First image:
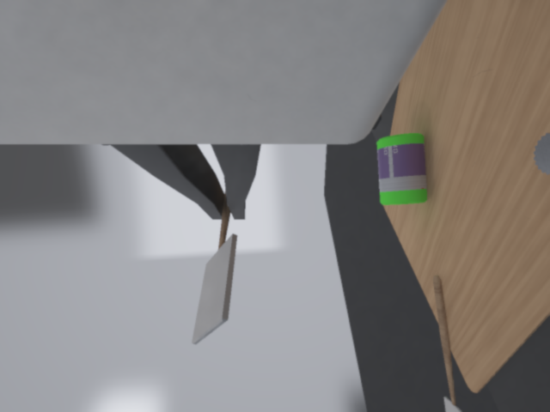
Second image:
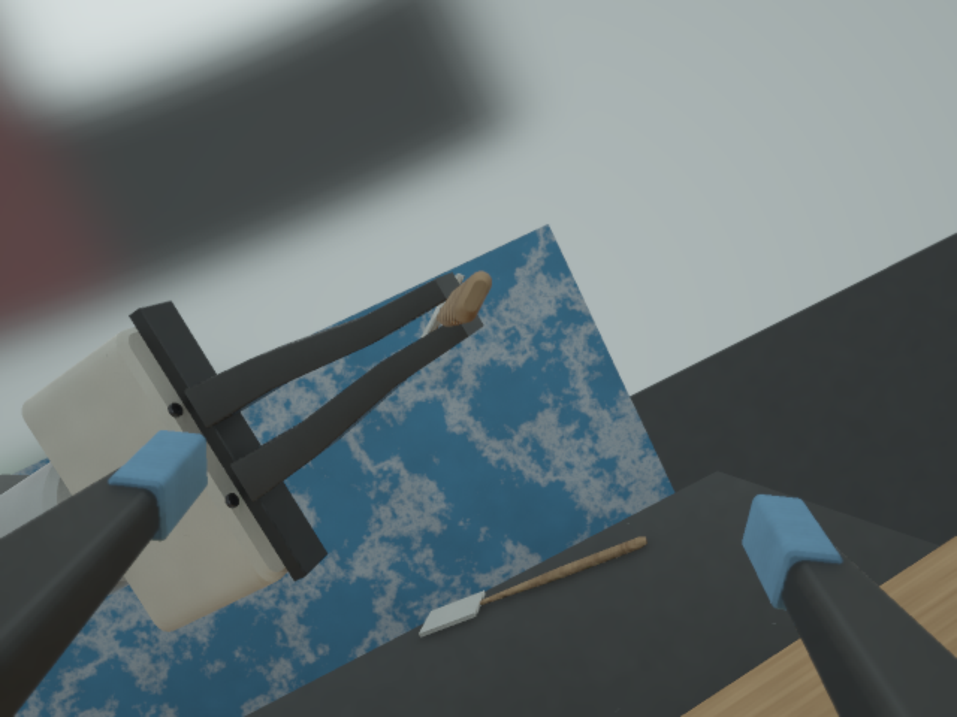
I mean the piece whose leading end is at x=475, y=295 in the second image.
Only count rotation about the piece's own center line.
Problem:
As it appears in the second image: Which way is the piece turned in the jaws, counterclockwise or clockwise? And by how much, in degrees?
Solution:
Counterclockwise, 32 deg
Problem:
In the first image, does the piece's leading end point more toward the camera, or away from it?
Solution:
Away
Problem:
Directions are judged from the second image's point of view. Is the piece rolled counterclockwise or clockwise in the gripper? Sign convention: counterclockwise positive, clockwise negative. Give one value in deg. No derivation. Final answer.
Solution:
32
